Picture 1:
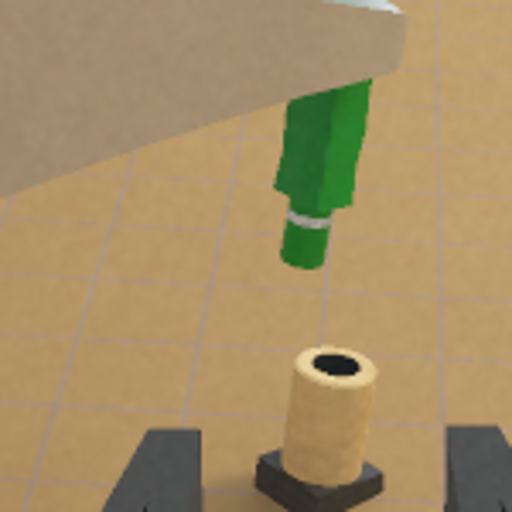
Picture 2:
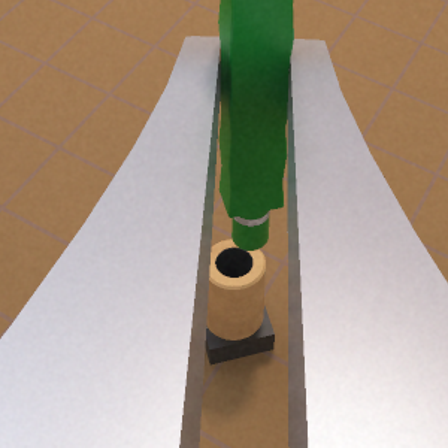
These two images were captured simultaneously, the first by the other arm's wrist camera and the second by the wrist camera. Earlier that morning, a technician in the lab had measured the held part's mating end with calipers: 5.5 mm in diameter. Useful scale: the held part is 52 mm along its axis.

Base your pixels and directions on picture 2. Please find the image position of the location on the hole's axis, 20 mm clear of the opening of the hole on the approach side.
(235, 179)

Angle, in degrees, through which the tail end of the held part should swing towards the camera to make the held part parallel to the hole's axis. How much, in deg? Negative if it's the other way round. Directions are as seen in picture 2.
2

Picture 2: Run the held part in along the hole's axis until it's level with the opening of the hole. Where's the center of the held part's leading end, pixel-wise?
(248, 304)

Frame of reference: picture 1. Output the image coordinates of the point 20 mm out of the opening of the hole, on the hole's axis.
(358, 220)

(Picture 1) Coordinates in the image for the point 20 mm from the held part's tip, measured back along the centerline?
(328, 104)

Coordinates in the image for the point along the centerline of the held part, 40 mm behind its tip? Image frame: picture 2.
(256, 11)

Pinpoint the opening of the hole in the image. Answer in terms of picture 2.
(234, 262)

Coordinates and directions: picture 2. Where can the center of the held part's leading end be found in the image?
(250, 237)

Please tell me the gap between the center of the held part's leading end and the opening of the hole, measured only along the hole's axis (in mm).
16 mm

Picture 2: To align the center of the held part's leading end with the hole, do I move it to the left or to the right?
Left

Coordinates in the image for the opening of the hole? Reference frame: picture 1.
(336, 364)

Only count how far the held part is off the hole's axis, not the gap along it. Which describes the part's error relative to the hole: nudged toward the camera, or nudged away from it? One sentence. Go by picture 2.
It's nudged toward the camera.

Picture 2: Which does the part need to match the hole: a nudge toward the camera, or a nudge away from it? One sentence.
It needs a nudge away from the camera.

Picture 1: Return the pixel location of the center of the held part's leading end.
(301, 260)

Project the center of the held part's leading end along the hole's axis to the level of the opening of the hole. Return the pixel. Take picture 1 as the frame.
(285, 380)
